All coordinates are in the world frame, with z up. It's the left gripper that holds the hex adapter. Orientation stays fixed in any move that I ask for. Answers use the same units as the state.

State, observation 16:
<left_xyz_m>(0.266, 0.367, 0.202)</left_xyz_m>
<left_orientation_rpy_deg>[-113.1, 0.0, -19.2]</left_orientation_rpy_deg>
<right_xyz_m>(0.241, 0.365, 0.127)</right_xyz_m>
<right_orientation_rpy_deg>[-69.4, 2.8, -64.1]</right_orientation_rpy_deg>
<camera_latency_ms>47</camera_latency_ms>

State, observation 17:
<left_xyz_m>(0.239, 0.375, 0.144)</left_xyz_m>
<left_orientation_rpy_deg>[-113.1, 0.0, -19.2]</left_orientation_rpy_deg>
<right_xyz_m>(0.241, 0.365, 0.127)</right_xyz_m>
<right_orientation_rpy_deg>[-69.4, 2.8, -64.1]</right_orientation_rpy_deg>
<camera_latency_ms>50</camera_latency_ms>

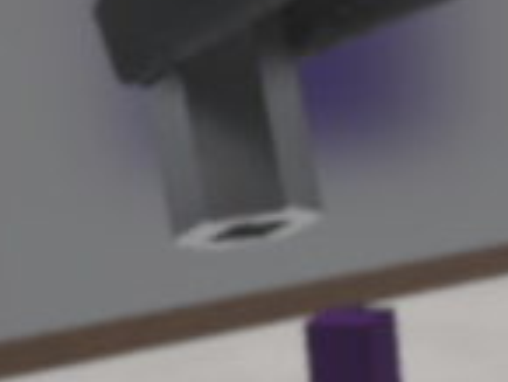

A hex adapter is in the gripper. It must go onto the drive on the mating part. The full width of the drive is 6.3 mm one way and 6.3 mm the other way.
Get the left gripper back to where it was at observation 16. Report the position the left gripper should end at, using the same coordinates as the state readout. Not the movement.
(0.266, 0.367, 0.202)
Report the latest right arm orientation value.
[-69.4, 2.8, -64.1]
